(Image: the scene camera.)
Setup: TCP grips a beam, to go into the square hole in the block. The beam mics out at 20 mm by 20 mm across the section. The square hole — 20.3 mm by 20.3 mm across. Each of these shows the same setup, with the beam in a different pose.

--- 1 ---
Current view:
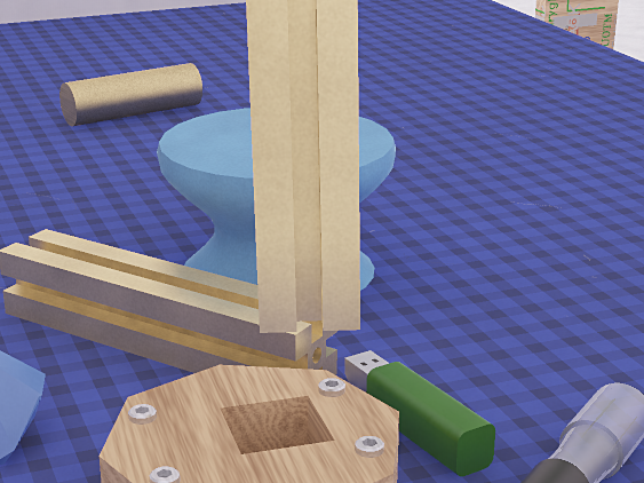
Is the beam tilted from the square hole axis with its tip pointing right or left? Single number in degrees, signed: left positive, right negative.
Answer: -1

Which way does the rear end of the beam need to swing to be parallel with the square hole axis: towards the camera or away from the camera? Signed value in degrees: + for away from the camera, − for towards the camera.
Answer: -4

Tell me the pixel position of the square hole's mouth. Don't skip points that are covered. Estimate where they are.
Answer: [275, 423]

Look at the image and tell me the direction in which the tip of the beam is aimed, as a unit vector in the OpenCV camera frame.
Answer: [0.03, 0.92, 0.39]

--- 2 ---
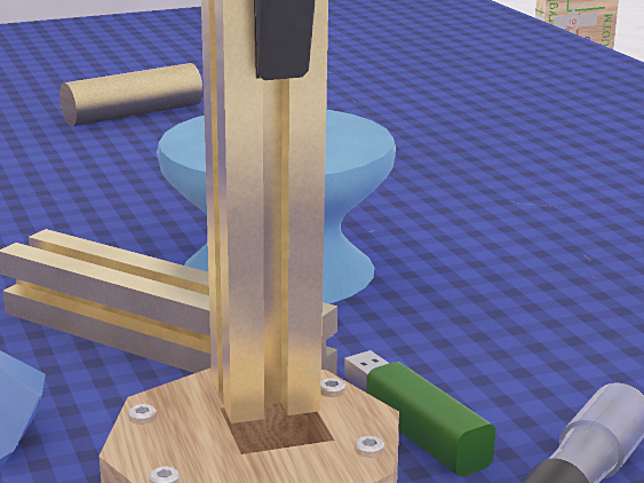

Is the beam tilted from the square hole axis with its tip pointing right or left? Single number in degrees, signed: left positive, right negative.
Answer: +1

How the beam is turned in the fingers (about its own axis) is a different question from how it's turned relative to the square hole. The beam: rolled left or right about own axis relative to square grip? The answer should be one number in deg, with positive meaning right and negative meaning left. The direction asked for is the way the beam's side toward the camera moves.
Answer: -1

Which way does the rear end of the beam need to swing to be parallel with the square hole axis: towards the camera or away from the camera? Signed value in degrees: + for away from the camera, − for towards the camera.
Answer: +2

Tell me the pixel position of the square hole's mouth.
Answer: [275, 423]

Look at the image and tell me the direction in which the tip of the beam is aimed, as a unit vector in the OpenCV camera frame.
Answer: [0.00, 0.88, 0.48]

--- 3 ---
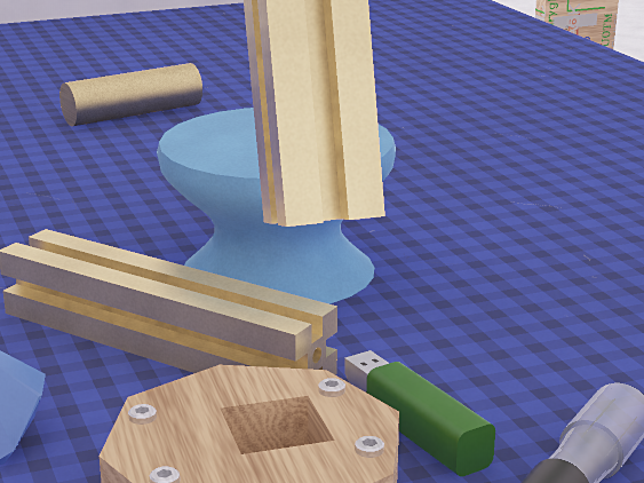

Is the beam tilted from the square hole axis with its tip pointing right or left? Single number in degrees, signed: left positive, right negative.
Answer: -5

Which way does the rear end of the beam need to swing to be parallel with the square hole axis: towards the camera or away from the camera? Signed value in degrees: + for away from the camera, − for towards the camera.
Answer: -18

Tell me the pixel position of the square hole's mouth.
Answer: [275, 423]

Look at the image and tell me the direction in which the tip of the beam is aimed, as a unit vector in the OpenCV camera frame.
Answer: [0.09, 0.98, 0.16]

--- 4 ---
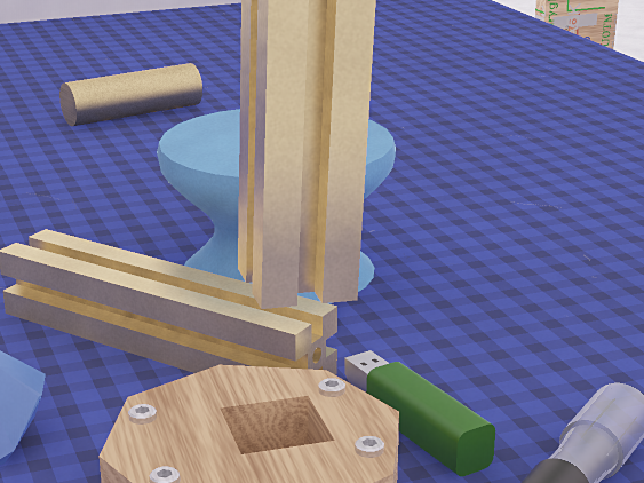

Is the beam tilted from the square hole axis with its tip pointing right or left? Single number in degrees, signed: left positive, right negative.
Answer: +2

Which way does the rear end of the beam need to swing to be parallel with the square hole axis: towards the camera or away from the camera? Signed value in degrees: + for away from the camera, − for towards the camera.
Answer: +1

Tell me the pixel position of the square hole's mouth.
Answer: [275, 423]

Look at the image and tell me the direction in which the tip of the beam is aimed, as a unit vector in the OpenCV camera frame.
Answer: [-0.03, 0.89, 0.46]

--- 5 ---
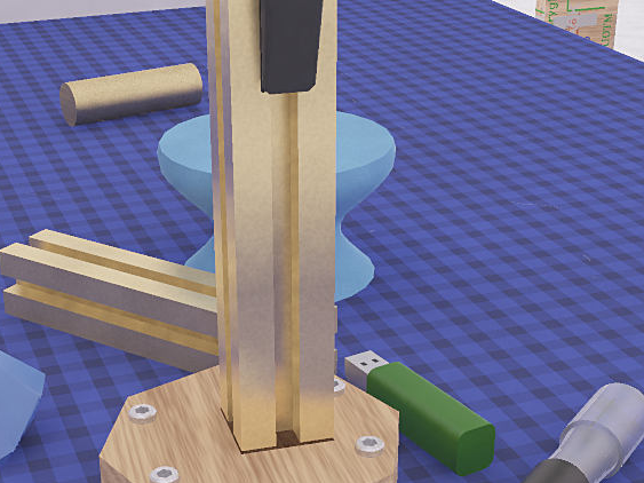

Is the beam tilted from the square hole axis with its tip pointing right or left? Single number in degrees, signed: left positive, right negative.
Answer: 0

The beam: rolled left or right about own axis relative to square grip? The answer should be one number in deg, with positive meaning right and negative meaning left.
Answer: 0

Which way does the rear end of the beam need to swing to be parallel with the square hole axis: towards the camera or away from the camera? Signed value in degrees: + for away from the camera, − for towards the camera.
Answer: 0

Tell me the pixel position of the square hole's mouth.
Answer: [275, 423]

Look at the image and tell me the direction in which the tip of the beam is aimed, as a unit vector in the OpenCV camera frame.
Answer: [0.01, 0.89, 0.45]

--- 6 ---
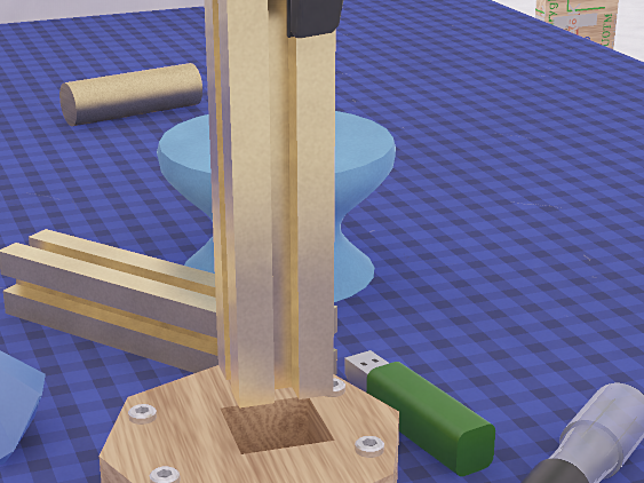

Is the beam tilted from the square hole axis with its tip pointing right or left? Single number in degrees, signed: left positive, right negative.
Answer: 0

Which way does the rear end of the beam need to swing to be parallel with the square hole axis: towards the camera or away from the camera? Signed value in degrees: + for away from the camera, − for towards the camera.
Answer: 0

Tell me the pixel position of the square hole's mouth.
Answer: [275, 423]

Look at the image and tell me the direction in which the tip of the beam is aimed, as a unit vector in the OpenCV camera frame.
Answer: [0.01, 0.89, 0.45]

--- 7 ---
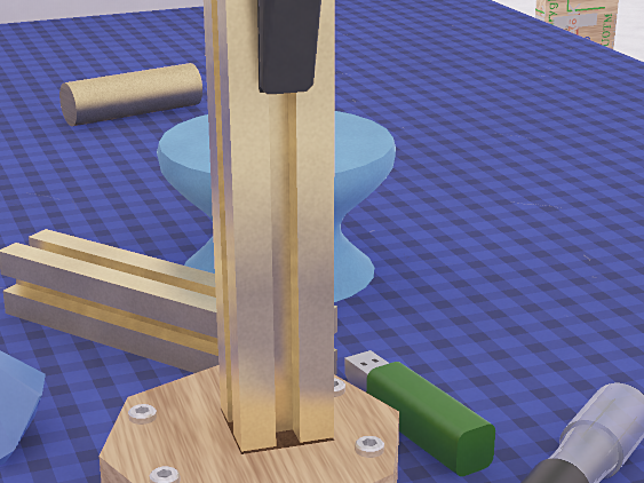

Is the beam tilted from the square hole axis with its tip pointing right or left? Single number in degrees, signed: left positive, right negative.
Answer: 0

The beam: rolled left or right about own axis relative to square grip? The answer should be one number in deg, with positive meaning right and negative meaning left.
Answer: 0

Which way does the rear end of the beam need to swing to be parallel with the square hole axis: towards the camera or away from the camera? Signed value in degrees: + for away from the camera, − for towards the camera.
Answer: 0

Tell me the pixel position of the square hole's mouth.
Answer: [275, 423]

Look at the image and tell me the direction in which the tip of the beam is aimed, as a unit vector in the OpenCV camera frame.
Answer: [0.02, 0.89, 0.45]

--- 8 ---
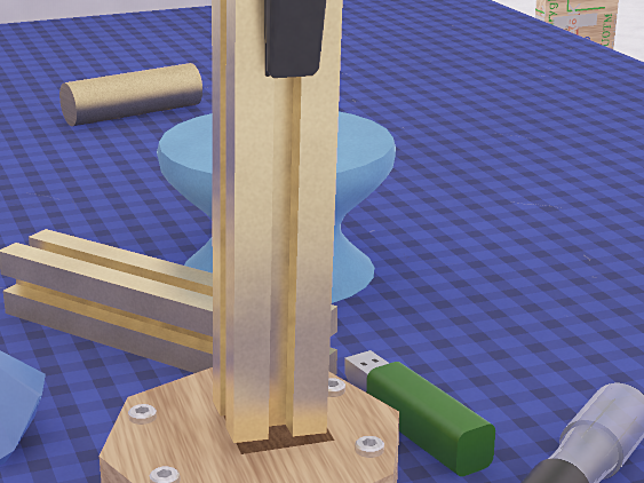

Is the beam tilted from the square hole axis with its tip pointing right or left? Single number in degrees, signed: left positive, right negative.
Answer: +2

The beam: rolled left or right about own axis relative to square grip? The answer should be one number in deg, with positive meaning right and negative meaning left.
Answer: 0

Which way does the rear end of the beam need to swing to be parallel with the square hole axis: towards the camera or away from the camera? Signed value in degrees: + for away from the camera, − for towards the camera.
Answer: -3

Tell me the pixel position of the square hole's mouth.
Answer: [275, 423]

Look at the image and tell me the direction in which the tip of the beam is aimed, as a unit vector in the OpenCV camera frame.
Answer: [-0.02, 0.92, 0.40]
